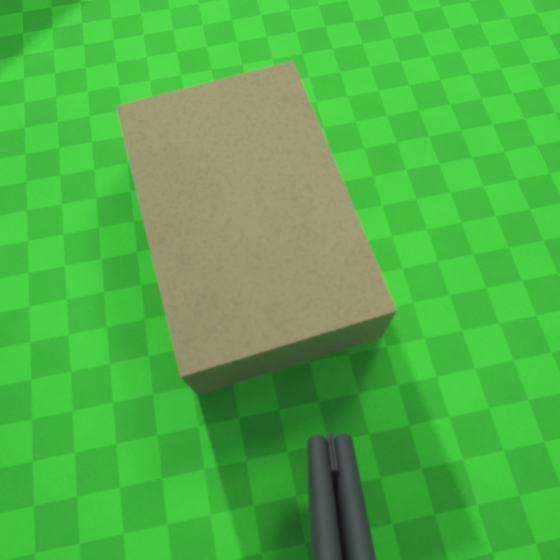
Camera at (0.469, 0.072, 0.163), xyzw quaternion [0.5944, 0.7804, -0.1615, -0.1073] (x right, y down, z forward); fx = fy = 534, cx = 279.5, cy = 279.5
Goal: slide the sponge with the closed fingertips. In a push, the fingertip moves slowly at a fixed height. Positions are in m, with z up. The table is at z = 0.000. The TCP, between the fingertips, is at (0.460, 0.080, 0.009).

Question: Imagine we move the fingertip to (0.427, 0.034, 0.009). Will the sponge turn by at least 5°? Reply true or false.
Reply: true
